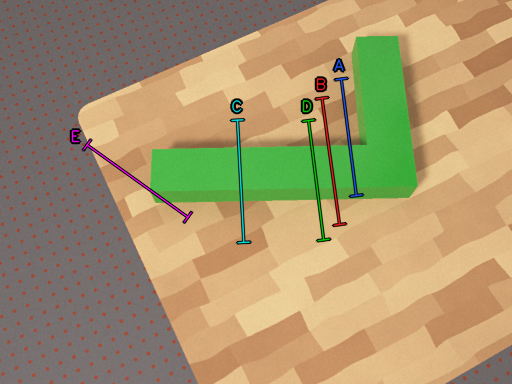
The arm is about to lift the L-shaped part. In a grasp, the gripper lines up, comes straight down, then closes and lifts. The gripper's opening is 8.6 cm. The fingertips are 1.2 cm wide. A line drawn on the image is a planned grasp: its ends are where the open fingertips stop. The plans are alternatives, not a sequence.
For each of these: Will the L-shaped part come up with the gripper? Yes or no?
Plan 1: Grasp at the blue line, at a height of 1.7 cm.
Yes
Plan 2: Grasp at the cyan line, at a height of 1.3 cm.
Yes
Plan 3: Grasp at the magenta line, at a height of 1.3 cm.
No
